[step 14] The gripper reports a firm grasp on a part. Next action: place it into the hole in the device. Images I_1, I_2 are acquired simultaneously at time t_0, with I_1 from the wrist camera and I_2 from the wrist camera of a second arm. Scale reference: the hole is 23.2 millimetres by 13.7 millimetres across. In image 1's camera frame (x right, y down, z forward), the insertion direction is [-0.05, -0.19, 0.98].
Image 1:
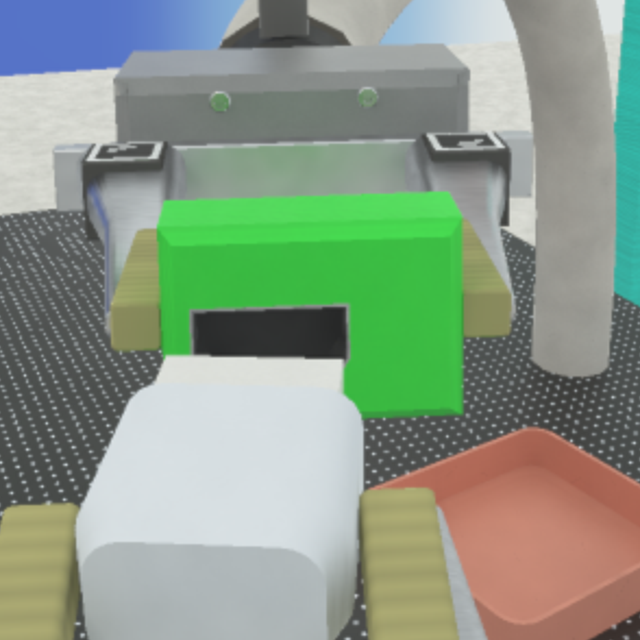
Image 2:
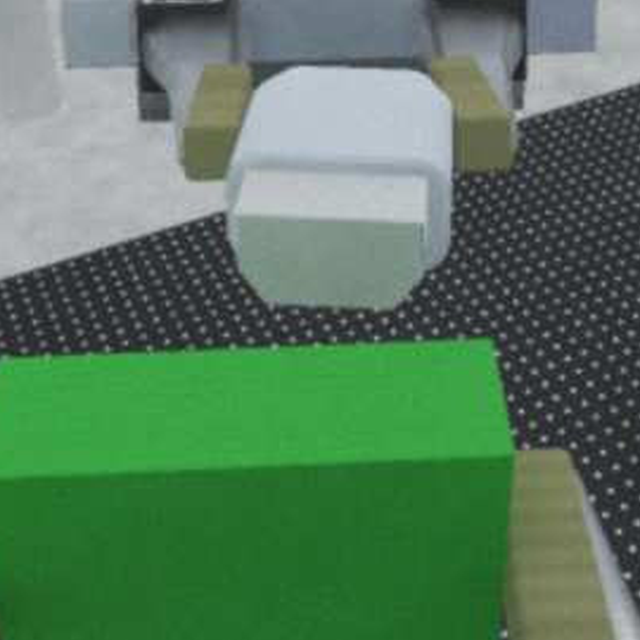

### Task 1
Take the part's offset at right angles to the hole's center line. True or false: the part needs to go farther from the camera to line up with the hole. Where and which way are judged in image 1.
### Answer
True
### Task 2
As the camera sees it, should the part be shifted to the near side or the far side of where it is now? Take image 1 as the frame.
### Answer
the far side
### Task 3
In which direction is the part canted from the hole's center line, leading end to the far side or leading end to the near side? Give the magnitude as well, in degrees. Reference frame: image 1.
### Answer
near side, 5 degrees
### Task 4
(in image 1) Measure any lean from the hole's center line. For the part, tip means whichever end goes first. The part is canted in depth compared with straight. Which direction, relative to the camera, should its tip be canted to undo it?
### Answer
Away from the camera
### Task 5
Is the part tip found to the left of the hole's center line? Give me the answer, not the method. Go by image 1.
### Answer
yes
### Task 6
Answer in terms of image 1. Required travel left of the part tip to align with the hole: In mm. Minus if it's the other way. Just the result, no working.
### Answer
-2.1
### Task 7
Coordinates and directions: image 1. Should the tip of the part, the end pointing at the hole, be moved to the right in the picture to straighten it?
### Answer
No
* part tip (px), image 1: (256, 401)
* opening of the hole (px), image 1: (270, 352)
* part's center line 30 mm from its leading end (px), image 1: (216, 559)
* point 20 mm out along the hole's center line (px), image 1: (271, 414)
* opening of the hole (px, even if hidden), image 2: (319, 470)
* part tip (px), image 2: (329, 263)
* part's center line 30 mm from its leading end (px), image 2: (351, 137)
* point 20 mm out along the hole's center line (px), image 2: (314, 332)
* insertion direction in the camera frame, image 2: [0.05, 0.50, -0.87]
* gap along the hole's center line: 26.2 mm
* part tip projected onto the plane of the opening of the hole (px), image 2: (337, 436)
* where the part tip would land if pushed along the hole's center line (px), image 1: (256, 322)
